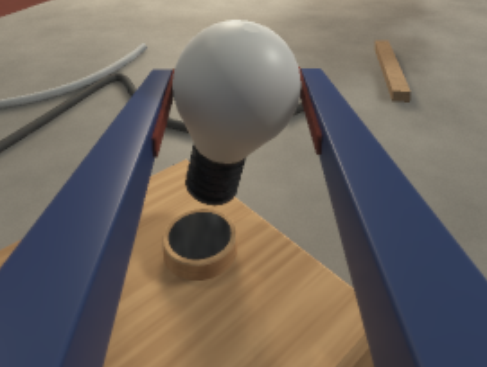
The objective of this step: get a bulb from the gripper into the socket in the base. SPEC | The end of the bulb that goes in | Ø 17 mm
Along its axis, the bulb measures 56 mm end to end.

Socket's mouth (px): [199, 234]
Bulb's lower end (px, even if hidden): [210, 185]
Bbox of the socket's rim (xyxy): [168, 211, 231, 259]
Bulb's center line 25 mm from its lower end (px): [227, 121]
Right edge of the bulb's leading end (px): [234, 187]
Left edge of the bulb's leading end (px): [186, 183]
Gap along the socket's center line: 8 mm
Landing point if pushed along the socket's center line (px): [211, 207]

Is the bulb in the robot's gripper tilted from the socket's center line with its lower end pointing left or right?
Left

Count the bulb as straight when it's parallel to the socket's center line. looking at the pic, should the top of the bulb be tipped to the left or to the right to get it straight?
left

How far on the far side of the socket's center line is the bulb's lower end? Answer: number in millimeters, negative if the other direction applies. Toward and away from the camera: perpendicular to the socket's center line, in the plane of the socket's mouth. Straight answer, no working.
11

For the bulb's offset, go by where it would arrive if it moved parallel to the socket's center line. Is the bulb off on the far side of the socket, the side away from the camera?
Yes

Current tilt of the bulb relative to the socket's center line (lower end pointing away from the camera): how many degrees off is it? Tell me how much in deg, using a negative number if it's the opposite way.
8.5
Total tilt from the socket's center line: 15.1 deg
